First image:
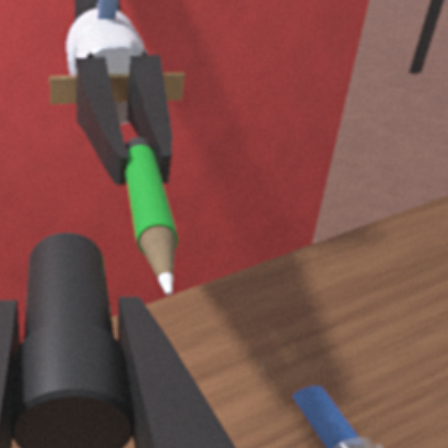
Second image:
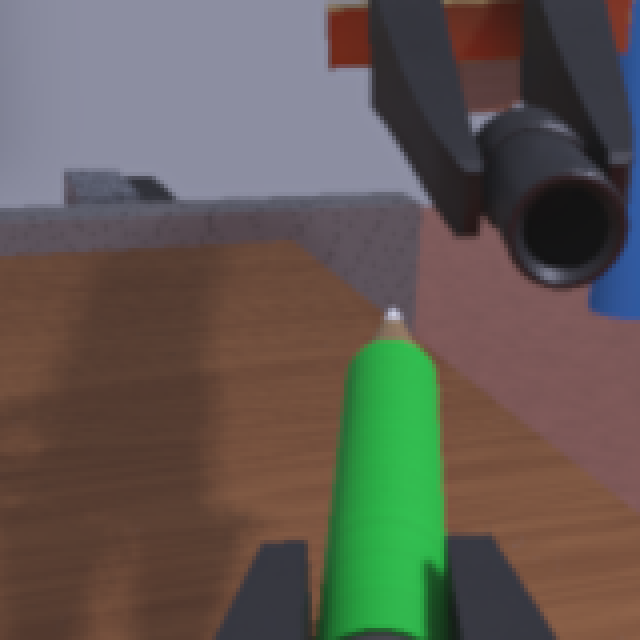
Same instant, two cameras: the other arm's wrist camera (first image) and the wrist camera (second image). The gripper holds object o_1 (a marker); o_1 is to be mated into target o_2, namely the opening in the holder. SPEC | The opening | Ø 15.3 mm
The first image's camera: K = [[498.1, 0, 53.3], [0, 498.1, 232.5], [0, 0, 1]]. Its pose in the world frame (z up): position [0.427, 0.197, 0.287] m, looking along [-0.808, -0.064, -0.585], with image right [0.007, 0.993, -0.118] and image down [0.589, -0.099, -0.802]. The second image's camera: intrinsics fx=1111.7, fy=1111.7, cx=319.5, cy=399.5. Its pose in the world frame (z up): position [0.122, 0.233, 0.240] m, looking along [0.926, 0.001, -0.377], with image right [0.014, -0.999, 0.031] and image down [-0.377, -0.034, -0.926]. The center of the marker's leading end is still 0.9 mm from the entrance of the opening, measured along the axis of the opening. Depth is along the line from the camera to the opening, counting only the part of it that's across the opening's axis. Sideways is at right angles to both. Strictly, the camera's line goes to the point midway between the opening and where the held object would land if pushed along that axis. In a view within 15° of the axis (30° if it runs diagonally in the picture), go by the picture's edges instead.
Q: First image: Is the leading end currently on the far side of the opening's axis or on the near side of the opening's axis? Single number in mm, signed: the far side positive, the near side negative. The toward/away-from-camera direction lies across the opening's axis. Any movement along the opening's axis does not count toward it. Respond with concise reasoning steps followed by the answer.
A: The first image: leading end at (169, 293), opening at (66, 262)
The second image: leading end at (393, 313), opening at (567, 232)
Let g be the gap along the axis, d the offset away from the first image's camera, and s the offset to the right in the first image
s ≈ 28.4 mm
In the first image it looks -10.4 mm out along the axis: 0.6 g - 0.79 d + 0.13 s = -10.4
In the second image it looks -5.6 mm out along the axis: 0.33 g + 0.68 d - 0.65 s = -5.6
Solving: g = 0.9 mm, d = 18.5 mm
Final answer: 18.5
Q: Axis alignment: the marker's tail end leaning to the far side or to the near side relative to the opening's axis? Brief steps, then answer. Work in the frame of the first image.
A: Leading end at (169, 293)
50 mm back along its center line: (151, 212)
If it were straight, that would be at (144, 208)
The difference has a component of 4.3 px to the far side
At about 2.17 px/mm, that's 4.3 / 2.17 = 2.0 mm
Its tail end leans asin(2.0 / 50) = 2° that way, so its leading end points to the near side
Final answer: Far side
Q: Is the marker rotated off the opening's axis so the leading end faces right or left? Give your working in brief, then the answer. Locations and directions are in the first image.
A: Leading end at (169, 293)
50 mm back along its center line: (151, 212)
If it were straight, that would be at (144, 208)
The difference has a component of 6.6 px right
At about 2.61 px/mm, that's 6.6 / 2.61 = 2.5 mm
Its tail end leans asin(2.5 / 50) = 3° that way, so its leading end points left
Final answer: Left
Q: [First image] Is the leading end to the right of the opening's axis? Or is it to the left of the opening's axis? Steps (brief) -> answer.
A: Leading end at (169, 293), opening at (66, 262)
Gap along the axis ≈ 0.9 mm
Pushed straight in, it lands at (169, 295)
Its miss has a component of 96.2 px right
Scale that way ≈ 3.39 px/mm
Offset = 96.2 / 3.39 = 28.4 mm
Final answer: Right
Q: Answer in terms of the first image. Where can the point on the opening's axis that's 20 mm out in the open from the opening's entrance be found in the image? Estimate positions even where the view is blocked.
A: (64, 225)
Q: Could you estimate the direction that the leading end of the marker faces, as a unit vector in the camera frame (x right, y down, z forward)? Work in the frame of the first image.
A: [-0.06, 0.53, -0.85]
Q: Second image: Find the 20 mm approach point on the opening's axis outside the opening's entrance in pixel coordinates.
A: (591, 266)
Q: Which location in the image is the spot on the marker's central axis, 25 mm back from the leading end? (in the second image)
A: (391, 370)
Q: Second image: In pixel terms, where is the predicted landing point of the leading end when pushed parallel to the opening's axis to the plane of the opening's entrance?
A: (392, 311)
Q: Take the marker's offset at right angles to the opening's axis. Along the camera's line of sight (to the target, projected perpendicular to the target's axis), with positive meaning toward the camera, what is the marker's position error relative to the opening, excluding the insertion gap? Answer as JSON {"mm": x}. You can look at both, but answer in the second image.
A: {"mm": -2.3}
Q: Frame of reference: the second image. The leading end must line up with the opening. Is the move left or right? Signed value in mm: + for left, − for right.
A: -33.8
